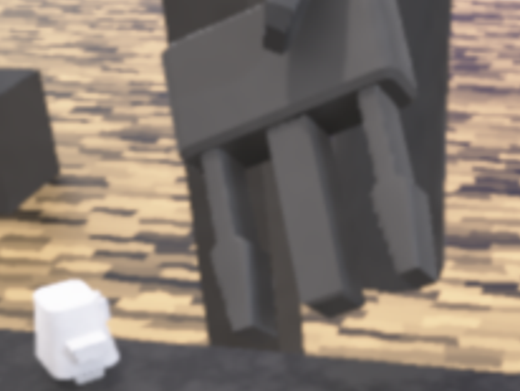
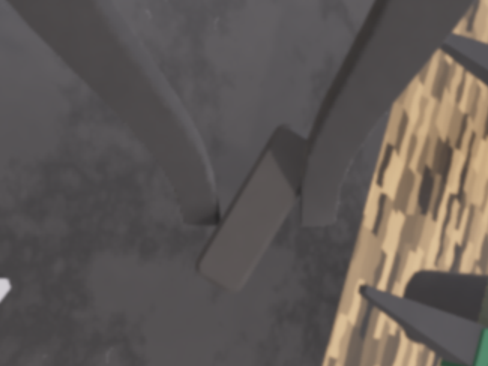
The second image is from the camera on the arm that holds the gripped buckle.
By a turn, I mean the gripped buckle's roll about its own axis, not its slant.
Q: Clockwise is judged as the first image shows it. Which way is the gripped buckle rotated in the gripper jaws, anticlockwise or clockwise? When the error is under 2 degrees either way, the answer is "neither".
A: anticlockwise
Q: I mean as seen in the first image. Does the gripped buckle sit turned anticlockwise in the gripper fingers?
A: yes
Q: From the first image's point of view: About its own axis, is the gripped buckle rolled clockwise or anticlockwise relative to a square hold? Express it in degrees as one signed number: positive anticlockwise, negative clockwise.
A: 31.6
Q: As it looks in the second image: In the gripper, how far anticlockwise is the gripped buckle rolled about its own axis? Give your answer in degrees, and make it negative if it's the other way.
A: -31.6
